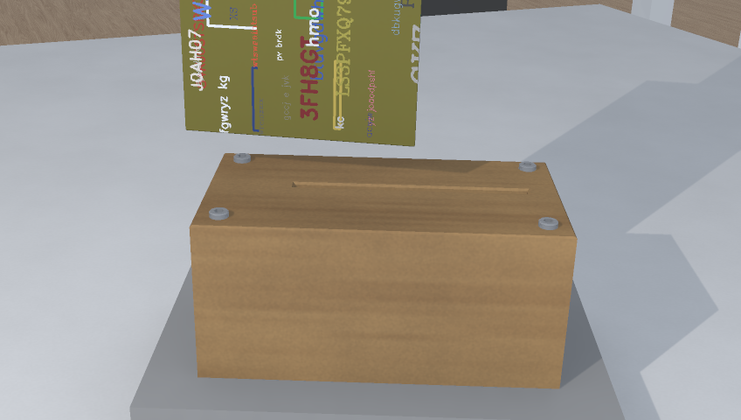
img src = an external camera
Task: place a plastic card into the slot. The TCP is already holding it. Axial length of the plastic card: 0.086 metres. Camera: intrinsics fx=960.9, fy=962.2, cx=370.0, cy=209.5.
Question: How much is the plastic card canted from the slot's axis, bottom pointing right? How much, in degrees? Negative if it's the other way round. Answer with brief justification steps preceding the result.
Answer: Bottom at [298, 138]
20 mm back along its center line: [298, 52]
If it were straight, that would be at [298, 52]
The difference has a component of 0.2 px right
At about 4.49 px/mm, that's 0.2 / 4.49 = 0.0 mm
Its rear end leans asin(0.0 / 20) = 0° that way
Final answer: 0
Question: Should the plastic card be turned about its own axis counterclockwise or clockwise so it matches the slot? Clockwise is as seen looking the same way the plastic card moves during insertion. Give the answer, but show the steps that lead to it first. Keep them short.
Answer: Across its bottom, its midline runs from [191, 130] to [408, 146]
Matched to the slot, that would run from [188, 134] to [409, 141]
So it's rolled about 8° clockwise
Final answer: Counterclockwise
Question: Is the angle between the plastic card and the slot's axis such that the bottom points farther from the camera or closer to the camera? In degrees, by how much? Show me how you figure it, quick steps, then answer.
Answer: If it were straight, the plastic card would be seen about 71° from end-on
It's seen about 72° from end-on
Its rear end leans 72 - 71 = 1° farther from the camera, so its bottom points closer to the camera
Final answer: Closer, 1°
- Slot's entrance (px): [411, 187]
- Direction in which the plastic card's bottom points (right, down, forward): [-0.03, 0.93, 0.37]
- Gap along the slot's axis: 12.7 mm
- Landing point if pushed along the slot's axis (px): [299, 188]
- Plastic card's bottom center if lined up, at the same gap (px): [413, 137]
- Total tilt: 1°
